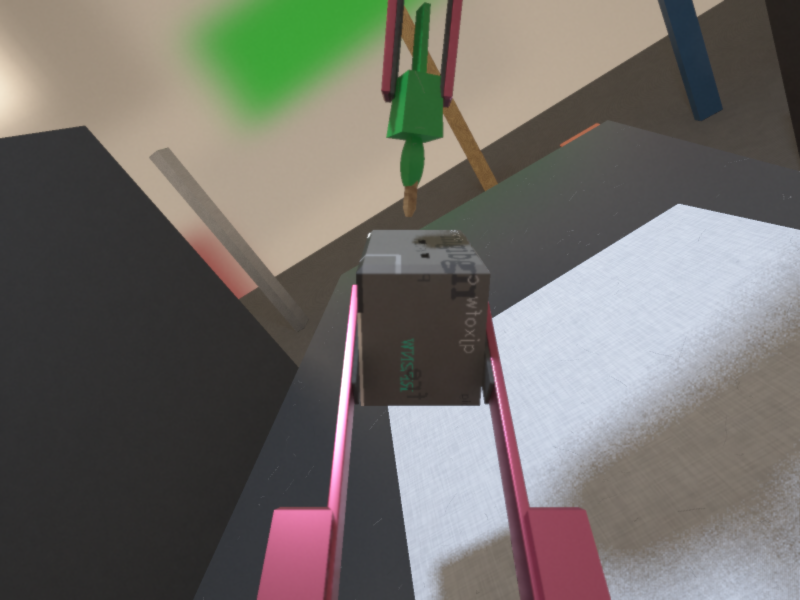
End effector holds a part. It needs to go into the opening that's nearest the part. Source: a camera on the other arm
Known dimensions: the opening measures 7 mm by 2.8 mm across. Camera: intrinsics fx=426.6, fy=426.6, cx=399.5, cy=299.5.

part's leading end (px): [408, 216]
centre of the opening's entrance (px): [422, 242]
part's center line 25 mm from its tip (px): [413, 141]
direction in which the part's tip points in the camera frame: [-0.07, 0.98, 0.20]
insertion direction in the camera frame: [0.00, 0.93, 0.36]
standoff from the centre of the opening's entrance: 9 mm
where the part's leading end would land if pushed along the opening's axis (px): [408, 242]
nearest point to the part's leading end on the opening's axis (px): [422, 216]
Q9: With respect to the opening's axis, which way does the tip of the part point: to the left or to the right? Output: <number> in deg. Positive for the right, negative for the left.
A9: -4
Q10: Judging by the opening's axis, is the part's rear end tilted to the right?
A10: yes
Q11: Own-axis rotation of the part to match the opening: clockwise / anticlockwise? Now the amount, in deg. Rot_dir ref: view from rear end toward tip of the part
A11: clockwise, 21 degrees
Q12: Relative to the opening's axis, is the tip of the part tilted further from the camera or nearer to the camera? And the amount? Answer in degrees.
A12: nearer, 9 degrees
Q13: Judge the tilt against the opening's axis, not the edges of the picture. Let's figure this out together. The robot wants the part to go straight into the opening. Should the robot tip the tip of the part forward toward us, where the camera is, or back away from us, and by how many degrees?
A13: Back away from us, 9 degrees.
